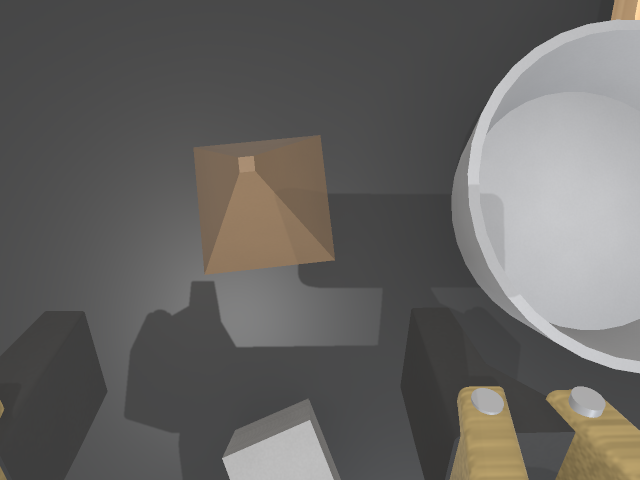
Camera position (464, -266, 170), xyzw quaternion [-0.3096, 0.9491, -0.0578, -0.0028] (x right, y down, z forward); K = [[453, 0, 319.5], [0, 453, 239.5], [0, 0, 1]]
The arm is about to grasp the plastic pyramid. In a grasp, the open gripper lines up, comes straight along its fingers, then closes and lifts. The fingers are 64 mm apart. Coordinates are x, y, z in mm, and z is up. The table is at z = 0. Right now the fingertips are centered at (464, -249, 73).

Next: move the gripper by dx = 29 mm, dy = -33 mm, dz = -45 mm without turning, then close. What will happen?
It's held firmly, and lifts cleanly.
